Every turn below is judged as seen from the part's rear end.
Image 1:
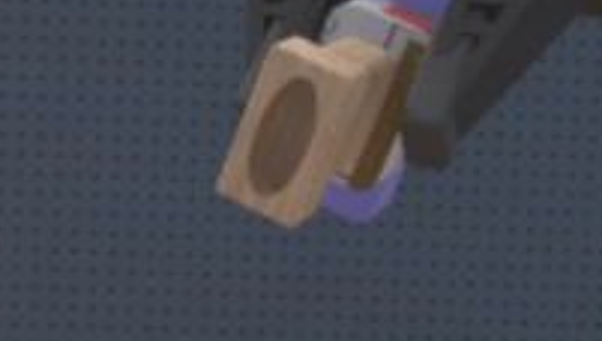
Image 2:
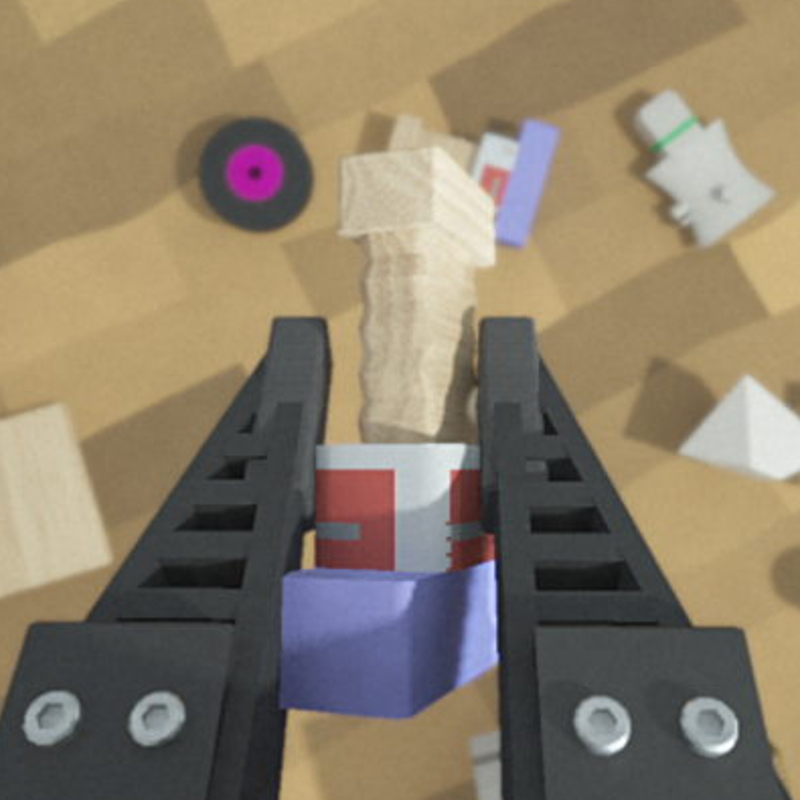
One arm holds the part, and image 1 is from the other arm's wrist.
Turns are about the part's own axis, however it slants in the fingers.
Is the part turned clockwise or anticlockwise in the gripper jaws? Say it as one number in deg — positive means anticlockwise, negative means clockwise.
19
